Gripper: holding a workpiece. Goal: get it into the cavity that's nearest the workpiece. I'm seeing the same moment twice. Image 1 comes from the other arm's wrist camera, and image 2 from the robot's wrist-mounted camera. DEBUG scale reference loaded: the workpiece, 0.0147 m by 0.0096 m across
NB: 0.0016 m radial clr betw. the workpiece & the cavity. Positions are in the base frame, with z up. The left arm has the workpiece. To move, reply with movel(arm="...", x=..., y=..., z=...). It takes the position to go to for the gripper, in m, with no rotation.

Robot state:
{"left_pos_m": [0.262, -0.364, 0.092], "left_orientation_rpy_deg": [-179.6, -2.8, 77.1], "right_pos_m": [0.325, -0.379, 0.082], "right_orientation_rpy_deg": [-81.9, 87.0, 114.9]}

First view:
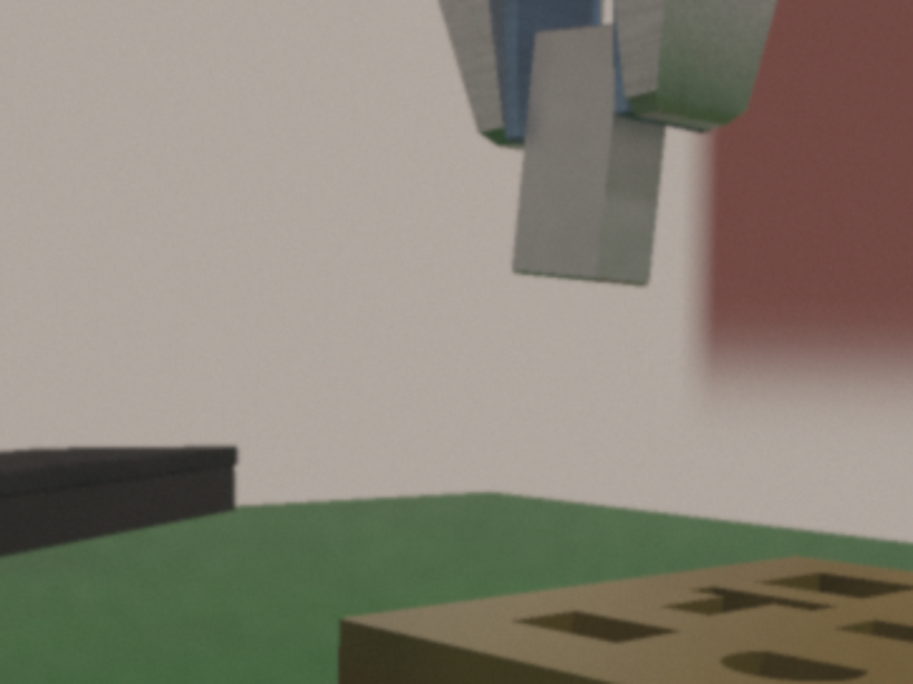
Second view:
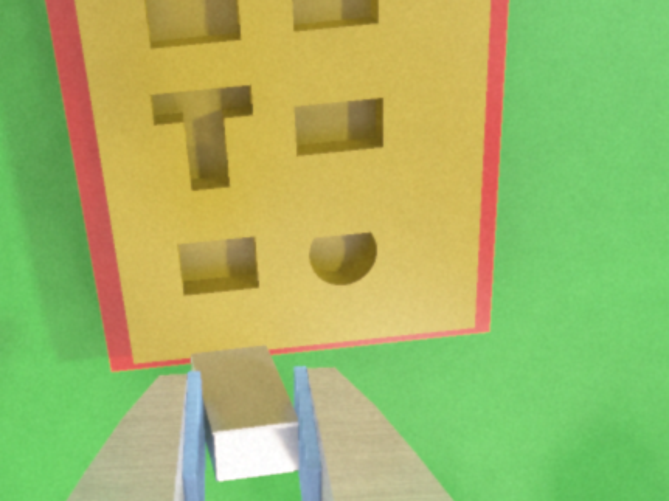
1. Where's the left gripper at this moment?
[0.262, -0.364, 0.092]
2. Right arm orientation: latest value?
[-81.9, 87.0, 114.9]
